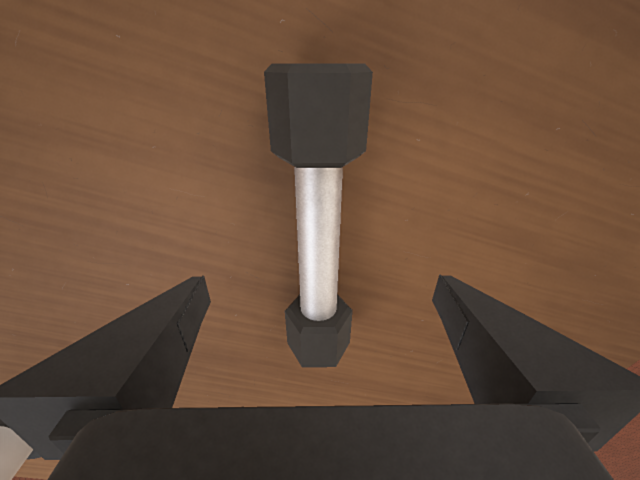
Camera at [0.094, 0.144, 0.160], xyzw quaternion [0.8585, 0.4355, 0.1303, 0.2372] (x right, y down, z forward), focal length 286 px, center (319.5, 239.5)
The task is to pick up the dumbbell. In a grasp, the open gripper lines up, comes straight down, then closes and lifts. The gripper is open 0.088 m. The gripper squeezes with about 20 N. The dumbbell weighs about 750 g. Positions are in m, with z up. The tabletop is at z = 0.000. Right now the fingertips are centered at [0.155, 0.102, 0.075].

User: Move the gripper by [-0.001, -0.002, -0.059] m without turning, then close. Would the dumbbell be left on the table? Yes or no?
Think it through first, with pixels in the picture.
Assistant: Open fingertips: [236, 219] and [392, 219]
Their height above the table: 0.016 m
Way in: clear.
The fingers overlap it by 0.016 m from their tips.
Width at the pads: 0.024 m
Once gripped, the pads press on it head-on.
Weight: about 750 g
Center of mass: [318, 244], 0.014 m horizontally from the middle of where it's gripped
The pads can hold that.
Answer: No

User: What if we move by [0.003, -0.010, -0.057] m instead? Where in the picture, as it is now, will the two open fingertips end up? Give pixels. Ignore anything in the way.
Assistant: [231, 233] and [385, 232]
